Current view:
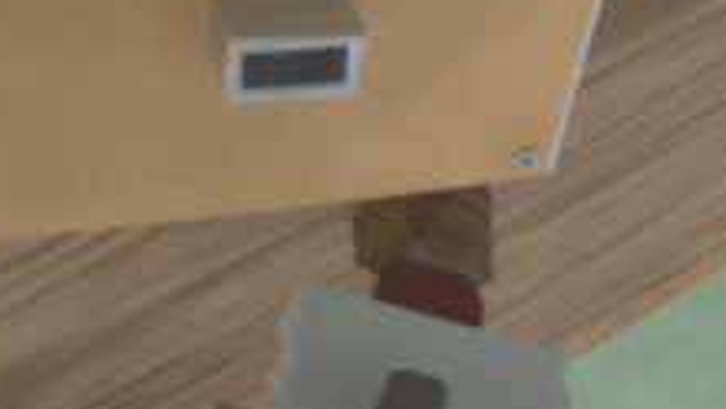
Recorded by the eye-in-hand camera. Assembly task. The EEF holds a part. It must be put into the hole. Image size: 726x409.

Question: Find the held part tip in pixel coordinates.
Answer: x=429, y=272
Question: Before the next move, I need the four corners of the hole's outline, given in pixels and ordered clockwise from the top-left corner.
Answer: x=245, y=55, x=351, y=48, x=346, y=83, x=242, y=92
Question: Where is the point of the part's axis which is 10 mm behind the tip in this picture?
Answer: x=423, y=342
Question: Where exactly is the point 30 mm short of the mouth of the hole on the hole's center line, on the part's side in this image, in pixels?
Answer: x=368, y=239
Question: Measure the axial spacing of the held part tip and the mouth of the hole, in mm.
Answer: 28.8
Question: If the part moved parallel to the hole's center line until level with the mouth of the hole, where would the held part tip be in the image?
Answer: x=354, y=115
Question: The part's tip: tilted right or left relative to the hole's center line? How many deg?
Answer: 24 degrees right
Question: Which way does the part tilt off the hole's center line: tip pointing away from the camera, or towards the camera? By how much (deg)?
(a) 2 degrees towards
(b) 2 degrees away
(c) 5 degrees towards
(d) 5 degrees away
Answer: d
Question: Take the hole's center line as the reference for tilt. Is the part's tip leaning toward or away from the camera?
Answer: It's leaning away from the camera.
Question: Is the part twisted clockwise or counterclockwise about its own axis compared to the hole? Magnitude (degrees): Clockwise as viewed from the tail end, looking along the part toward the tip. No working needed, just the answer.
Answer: 11 degrees clockwise
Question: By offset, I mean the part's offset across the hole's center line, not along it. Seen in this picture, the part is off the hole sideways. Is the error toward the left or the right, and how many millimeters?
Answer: Toward the right, 4.7 mm
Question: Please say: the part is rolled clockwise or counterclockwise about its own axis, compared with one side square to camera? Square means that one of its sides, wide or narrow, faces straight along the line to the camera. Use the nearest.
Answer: Clockwise
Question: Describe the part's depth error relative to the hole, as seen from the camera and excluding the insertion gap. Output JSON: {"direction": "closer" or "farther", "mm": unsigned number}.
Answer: {"direction": "farther", "mm": 11.3}
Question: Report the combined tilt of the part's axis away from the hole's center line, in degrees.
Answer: 25
